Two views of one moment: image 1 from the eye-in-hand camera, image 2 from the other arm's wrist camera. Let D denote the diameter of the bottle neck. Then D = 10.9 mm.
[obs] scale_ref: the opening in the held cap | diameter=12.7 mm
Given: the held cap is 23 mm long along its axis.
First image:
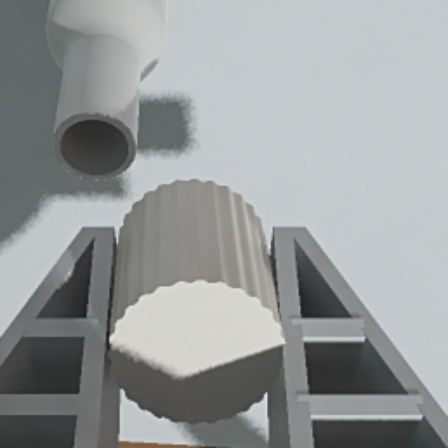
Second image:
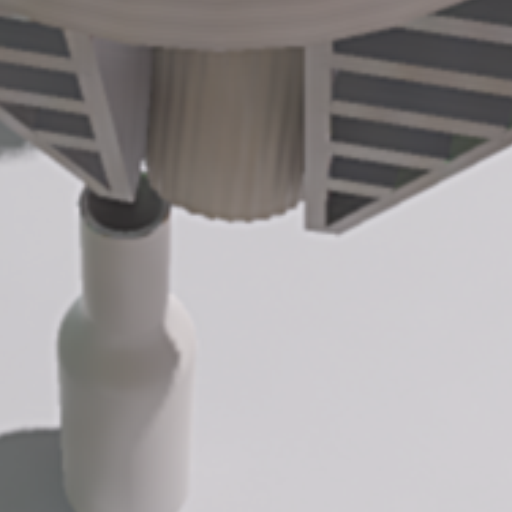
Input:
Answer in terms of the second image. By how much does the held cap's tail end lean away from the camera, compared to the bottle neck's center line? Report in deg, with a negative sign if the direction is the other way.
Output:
13.4

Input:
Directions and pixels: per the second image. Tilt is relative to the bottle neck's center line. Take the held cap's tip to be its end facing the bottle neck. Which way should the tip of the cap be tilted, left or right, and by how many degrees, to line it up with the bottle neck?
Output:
Right, 3.6 degrees

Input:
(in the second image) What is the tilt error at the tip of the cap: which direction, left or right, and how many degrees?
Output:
Left, 3.6°

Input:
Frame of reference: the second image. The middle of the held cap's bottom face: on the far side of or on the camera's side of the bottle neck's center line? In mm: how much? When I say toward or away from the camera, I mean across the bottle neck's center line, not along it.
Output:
Camera's side, 6.8 mm

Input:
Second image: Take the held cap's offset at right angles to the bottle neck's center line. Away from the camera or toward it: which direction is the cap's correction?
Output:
Away from the camera.

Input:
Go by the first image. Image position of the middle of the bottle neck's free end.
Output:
(94, 148)

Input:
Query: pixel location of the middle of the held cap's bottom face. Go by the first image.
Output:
(191, 246)

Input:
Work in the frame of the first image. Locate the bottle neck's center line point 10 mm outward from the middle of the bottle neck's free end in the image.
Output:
(89, 198)

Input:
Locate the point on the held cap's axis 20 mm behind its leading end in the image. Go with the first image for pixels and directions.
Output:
(196, 340)

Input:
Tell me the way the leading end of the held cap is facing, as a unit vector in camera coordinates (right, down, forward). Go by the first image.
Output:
[-0.01, -0.56, 0.83]

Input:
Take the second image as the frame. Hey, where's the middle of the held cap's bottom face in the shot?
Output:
(228, 171)

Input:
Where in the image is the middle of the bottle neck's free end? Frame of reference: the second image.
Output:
(125, 202)

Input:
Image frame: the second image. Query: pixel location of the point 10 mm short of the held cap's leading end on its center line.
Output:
(238, 92)

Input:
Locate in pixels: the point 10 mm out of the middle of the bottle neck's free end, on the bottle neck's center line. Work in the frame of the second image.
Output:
(124, 143)

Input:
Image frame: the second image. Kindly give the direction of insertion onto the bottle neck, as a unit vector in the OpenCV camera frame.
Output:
[-0.01, 0.59, 0.81]

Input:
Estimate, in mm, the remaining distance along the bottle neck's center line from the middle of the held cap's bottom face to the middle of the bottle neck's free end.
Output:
13.7 mm

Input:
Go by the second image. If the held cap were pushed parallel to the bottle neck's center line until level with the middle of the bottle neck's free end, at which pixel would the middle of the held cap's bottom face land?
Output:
(224, 251)

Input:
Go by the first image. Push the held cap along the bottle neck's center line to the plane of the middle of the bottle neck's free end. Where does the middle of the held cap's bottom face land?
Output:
(190, 175)
